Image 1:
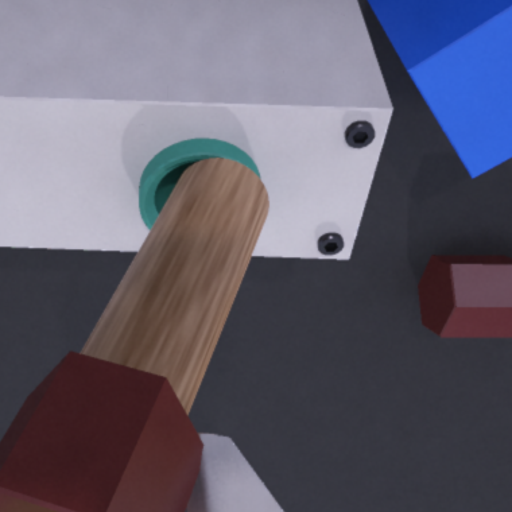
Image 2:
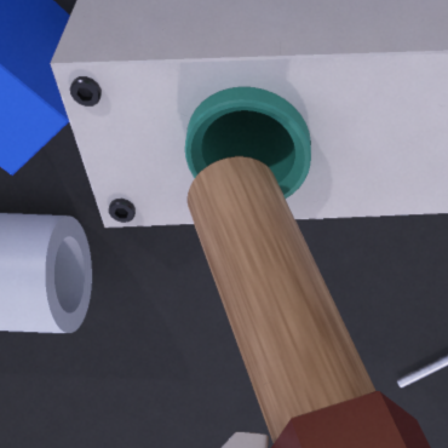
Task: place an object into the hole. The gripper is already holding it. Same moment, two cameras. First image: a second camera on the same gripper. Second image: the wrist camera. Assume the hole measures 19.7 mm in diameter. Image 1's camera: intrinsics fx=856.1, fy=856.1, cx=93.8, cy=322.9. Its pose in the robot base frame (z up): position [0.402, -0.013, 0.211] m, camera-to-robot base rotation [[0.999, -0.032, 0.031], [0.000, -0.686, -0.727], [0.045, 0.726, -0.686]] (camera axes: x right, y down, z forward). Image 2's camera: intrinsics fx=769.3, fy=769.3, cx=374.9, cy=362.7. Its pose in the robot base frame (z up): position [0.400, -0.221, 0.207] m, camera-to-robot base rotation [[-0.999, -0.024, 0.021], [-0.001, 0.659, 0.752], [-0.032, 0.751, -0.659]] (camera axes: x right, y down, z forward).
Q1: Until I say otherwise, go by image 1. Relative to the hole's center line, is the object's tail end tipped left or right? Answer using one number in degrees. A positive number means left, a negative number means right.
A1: +17

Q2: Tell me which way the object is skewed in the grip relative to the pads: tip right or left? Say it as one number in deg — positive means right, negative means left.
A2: +22

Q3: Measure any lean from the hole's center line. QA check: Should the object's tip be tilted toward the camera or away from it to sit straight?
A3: The tip should be tilted 8° toward the camera.

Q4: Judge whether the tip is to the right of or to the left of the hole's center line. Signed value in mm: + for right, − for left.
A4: +5.1

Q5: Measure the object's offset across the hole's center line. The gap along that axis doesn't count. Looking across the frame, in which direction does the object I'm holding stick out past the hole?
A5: To the right.

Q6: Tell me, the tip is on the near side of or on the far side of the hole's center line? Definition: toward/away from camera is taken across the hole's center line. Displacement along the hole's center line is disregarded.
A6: Near side
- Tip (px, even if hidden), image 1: (224, 195)
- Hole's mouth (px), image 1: (200, 204)
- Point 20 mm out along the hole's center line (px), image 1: (203, 268)
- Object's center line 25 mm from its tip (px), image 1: (191, 264)
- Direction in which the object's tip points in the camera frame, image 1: [0.35, -0.62, 0.70]
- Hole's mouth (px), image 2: (248, 157)
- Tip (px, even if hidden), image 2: (230, 189)
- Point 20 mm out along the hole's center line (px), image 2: (244, 217)
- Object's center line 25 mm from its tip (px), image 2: (264, 270)
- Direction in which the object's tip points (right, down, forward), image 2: [-0.37, -0.76, 0.54]
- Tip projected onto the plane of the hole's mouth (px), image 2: (231, 179)
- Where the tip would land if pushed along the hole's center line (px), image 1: (223, 185)

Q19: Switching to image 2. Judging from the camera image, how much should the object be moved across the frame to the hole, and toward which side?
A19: 3.2 mm toward the right

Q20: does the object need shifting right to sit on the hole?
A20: yes

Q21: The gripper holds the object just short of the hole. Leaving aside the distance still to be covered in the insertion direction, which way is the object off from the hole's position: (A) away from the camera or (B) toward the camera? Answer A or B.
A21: A
